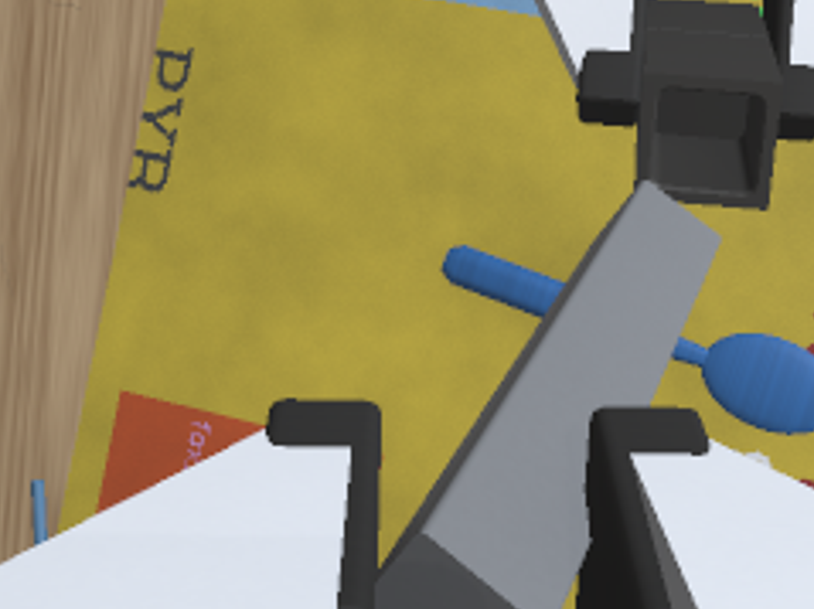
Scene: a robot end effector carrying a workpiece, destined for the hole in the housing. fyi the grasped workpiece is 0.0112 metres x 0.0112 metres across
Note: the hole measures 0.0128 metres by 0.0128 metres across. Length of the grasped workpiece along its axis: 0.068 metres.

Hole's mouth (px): (706, 142)
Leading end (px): (655, 242)
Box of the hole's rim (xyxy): [650, 89, 764, 194]
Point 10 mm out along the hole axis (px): (709, 170)
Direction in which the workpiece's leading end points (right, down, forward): [0.34, -0.28, 0.90]
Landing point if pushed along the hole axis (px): (655, 193)
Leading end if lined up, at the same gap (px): (711, 186)
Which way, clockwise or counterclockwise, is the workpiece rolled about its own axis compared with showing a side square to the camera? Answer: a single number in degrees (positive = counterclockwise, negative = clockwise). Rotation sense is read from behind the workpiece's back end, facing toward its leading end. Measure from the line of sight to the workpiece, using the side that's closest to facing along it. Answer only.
-10
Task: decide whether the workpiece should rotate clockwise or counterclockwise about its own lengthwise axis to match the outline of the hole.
Counterclockwise
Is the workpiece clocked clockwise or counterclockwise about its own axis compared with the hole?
Clockwise
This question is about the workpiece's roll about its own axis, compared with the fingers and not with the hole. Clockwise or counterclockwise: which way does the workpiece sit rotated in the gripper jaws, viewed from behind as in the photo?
Clockwise
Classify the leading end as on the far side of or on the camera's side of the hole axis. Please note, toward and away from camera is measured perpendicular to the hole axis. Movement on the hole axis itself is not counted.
Far side
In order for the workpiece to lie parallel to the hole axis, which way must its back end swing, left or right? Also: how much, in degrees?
Right, 12 deg
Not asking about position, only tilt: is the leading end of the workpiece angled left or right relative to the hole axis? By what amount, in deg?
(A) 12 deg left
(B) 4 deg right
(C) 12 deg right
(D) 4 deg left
C
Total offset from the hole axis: 9 mm
